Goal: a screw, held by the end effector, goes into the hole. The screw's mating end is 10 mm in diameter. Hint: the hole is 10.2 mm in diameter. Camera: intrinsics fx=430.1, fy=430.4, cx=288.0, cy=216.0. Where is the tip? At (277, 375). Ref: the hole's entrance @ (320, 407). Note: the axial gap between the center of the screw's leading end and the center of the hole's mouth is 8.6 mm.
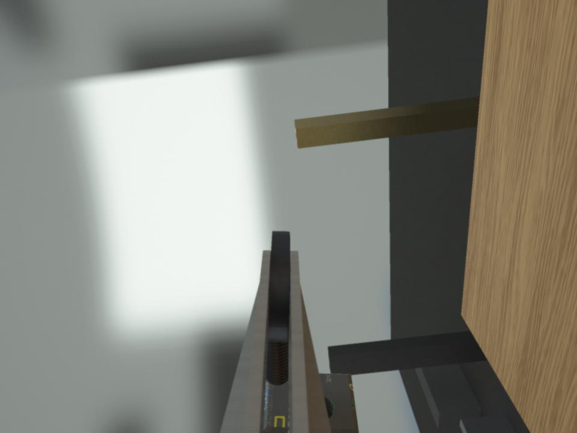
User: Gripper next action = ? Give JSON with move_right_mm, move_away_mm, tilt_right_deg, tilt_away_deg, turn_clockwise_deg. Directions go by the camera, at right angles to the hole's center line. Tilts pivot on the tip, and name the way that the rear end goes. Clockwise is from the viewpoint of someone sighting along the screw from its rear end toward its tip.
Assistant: {"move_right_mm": 16.8, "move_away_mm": -5.9, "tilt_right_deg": 0, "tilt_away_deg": 0, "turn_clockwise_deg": 0}
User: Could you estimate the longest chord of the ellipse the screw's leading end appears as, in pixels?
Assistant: 25
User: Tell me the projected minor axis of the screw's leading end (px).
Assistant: 20
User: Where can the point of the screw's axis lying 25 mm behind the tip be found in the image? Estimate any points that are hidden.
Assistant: (278, 325)
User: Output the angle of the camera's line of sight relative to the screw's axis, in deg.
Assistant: 40
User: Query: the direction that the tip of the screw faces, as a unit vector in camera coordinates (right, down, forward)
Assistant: [-0.03, 0.87, 0.49]
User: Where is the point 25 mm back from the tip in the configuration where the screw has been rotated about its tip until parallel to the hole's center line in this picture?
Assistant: (278, 326)
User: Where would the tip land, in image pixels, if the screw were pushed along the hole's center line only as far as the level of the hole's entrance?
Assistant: (276, 390)
